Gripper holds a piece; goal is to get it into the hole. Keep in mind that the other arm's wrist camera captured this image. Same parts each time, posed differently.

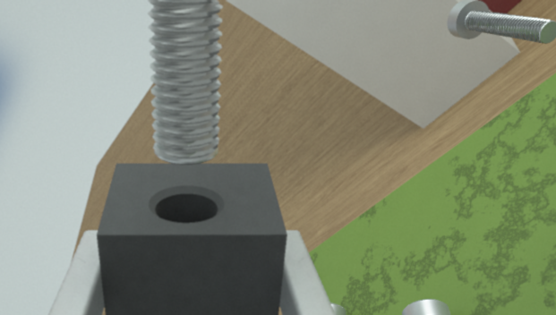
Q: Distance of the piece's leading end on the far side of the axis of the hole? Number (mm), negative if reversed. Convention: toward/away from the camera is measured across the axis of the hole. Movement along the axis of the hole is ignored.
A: -0.1

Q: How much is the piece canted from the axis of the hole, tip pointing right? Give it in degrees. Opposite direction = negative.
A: +0.1

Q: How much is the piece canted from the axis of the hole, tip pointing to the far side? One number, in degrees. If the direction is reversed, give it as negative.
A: -0.1

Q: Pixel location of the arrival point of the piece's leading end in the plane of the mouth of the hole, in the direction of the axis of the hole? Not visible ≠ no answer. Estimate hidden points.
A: [186, 203]

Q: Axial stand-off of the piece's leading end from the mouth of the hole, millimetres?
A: 17.9 mm

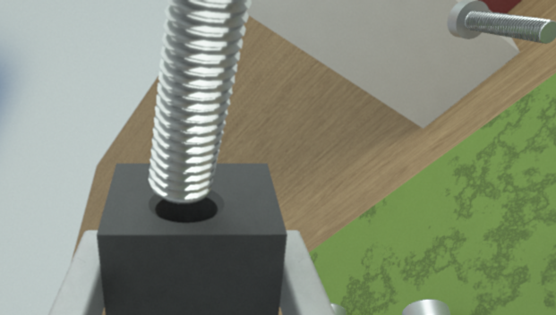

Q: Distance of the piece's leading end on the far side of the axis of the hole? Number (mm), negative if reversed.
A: -1.7

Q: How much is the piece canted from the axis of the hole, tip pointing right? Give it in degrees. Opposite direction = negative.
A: -7.5

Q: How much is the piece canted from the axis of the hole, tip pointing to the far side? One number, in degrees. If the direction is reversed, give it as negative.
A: +13.7

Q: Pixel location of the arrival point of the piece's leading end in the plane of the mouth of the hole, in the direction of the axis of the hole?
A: [180, 205]

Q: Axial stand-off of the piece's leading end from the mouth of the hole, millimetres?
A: 8.0 mm

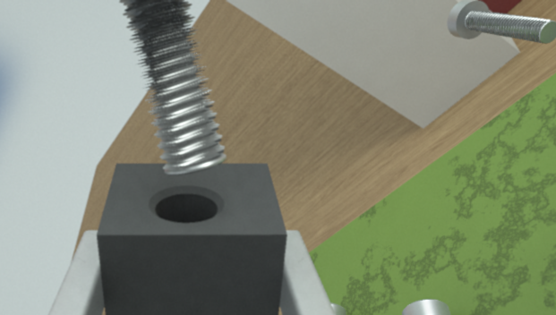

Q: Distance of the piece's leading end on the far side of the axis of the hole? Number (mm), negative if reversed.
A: -1.5

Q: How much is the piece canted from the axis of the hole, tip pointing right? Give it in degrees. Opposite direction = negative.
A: +13.6

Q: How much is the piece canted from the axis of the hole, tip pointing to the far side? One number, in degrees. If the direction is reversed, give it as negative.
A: -15.1

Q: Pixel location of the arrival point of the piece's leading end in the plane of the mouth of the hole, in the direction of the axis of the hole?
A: [195, 205]

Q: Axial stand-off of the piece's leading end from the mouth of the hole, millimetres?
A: 13.8 mm

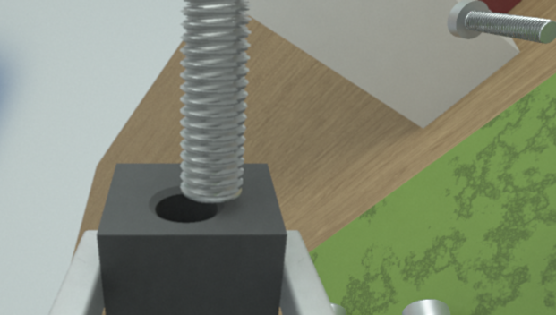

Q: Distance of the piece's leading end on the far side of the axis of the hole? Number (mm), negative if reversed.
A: +0.9

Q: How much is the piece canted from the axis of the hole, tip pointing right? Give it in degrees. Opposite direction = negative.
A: -0.4

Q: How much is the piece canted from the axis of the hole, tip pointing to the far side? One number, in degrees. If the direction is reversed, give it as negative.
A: -4.7

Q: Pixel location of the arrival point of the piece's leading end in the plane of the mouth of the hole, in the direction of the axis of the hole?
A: [211, 202]

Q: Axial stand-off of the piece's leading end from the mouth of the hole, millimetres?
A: 3.9 mm

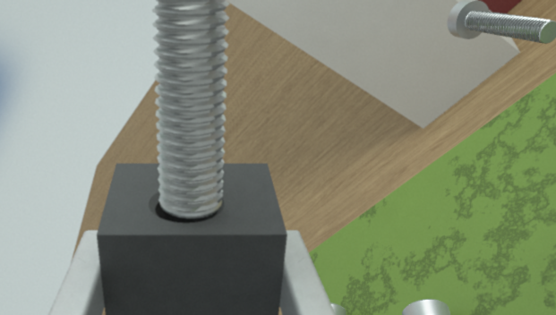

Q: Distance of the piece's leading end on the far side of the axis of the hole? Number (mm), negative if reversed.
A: -4.0

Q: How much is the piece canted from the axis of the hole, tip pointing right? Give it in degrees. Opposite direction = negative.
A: 0.0

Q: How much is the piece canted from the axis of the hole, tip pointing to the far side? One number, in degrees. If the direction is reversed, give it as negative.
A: 0.0

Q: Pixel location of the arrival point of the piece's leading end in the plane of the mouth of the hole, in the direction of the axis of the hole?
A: [191, 209]

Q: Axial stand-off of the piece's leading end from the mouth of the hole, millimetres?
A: 2.2 mm

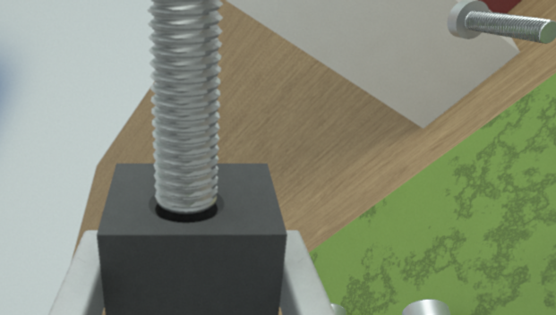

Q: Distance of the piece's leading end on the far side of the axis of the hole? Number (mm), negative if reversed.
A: 0.0

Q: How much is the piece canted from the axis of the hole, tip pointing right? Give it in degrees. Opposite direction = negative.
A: 0.0

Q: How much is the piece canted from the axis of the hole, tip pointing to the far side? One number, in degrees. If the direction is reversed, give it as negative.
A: 0.0

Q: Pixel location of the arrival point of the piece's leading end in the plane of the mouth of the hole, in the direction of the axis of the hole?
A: [186, 203]

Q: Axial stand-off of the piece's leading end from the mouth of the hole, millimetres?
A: 1.5 mm

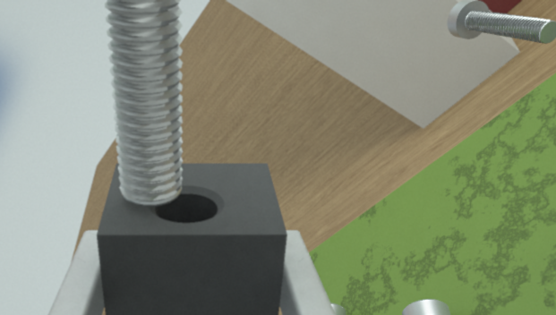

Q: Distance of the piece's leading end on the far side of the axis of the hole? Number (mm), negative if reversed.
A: +2.6

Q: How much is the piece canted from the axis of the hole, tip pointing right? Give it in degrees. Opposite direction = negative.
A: -0.3

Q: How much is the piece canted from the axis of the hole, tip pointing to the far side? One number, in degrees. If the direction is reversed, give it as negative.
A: +5.5

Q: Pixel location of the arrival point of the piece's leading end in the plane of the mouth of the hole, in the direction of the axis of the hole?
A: [151, 200]

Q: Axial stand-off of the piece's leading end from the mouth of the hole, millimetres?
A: 3.6 mm

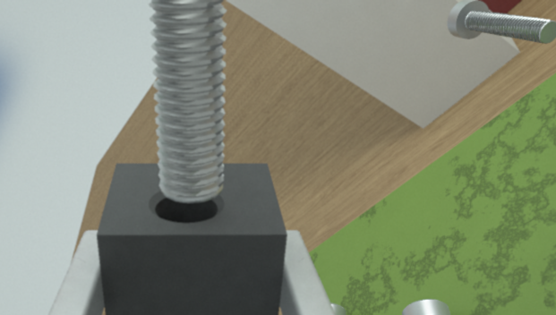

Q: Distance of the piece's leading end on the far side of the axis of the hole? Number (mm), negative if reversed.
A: -3.5

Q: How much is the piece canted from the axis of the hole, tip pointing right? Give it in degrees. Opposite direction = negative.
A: +1.0

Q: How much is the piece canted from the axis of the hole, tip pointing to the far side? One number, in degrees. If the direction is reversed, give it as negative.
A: +1.0

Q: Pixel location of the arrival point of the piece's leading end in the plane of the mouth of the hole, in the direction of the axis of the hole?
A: [191, 208]

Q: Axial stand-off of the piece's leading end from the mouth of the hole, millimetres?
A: 7.3 mm
